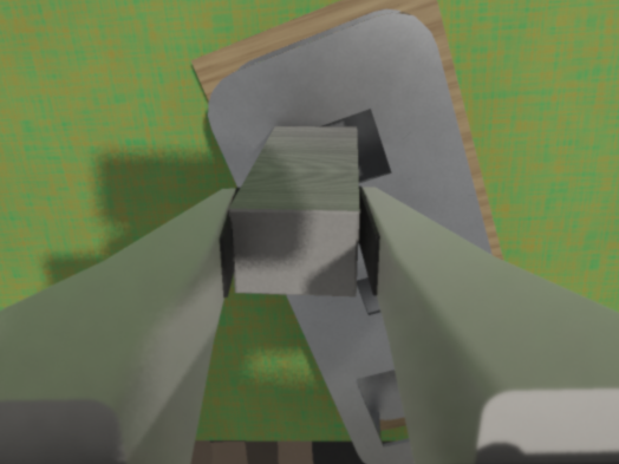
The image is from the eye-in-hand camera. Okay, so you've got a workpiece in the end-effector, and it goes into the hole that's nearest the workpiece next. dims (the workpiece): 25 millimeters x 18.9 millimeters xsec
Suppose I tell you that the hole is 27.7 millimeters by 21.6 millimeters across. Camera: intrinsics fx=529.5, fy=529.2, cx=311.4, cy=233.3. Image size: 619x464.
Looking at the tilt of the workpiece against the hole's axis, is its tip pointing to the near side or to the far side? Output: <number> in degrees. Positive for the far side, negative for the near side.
0
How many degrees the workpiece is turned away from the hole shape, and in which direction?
20° clockwise
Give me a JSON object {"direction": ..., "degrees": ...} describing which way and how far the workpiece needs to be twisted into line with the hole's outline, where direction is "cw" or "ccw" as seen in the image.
{"direction": "ccw", "degrees": 20}
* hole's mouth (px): (339, 155)
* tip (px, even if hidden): (315, 156)
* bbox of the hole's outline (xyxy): [285, 108, 391, 199]
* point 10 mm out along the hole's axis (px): (338, 165)
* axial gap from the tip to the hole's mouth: 1.3 mm
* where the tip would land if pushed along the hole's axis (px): (316, 154)
